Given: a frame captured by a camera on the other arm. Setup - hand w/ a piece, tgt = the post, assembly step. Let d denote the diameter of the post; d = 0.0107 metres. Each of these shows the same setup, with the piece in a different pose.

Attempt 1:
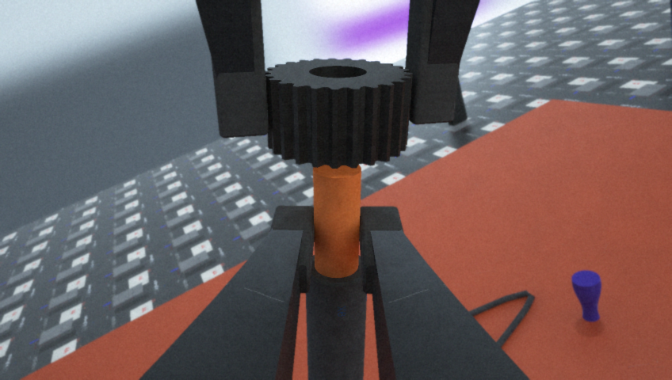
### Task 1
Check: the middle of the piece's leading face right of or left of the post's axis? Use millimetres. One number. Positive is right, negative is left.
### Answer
0.0
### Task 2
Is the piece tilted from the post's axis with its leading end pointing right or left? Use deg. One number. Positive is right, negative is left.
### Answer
0
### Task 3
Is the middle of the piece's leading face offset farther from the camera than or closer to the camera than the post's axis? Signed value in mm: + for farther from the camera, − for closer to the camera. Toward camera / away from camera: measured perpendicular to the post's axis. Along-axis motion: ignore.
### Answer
0.0
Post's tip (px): (337, 168)
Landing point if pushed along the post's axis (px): (337, 168)
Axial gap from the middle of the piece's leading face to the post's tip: 6.2 mm

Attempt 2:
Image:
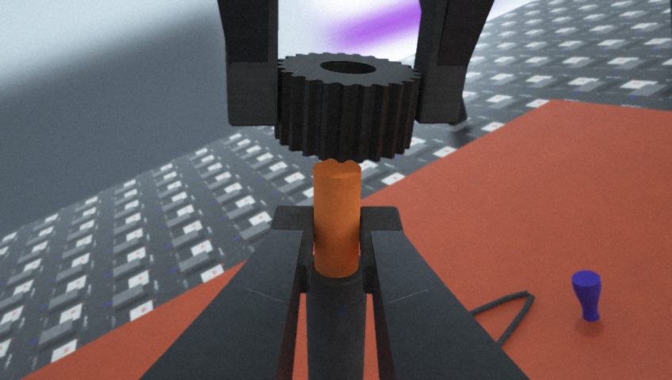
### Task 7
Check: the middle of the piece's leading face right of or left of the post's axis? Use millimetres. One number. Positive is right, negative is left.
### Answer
+1.1
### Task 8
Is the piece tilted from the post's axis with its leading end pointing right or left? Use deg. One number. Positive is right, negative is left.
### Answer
-4
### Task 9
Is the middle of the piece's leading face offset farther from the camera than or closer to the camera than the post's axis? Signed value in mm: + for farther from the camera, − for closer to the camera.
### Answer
+2.1
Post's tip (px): (337, 168)
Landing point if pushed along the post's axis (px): (342, 164)
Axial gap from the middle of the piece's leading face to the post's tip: 6.8 mm
